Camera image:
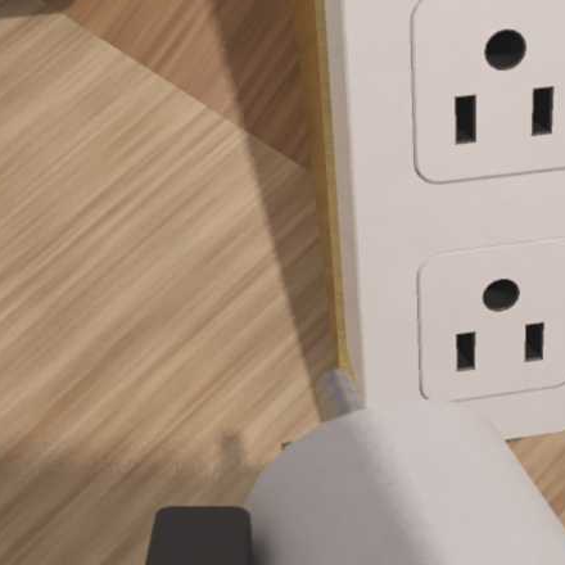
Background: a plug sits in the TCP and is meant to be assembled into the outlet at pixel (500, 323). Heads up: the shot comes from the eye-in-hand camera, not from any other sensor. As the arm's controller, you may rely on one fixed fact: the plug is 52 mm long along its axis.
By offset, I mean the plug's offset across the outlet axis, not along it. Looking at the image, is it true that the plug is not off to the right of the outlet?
Yes
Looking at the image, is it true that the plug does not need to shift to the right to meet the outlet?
No
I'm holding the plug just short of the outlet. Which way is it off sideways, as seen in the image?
Left.
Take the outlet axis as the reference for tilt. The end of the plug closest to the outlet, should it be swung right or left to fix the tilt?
It should be swung right.
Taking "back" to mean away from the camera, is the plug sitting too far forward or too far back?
too far forward
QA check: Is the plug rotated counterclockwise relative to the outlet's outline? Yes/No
No
